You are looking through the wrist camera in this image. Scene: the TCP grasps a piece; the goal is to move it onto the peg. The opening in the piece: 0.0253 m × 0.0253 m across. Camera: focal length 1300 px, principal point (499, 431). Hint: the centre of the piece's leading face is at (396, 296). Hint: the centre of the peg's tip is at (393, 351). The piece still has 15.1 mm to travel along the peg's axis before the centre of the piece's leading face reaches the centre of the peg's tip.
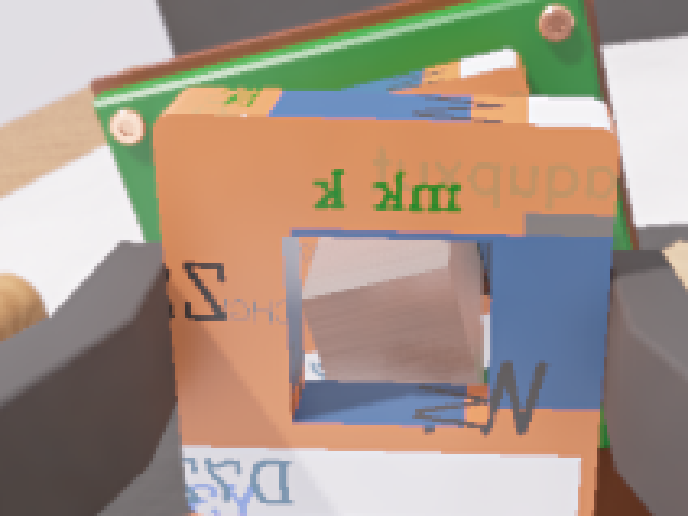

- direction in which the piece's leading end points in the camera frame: [0.01, -0.47, 0.88]
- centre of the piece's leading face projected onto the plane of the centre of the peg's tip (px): (401, 257)
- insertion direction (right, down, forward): [-0.02, -0.46, 0.89]
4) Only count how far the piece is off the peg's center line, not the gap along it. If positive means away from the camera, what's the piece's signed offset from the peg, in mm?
-14.9 mm
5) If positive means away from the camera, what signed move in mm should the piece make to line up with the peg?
+14.9 mm
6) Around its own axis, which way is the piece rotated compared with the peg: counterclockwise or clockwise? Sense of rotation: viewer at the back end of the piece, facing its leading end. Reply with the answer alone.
clockwise
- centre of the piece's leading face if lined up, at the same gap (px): (387, 396)
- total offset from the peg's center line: 14.9 mm
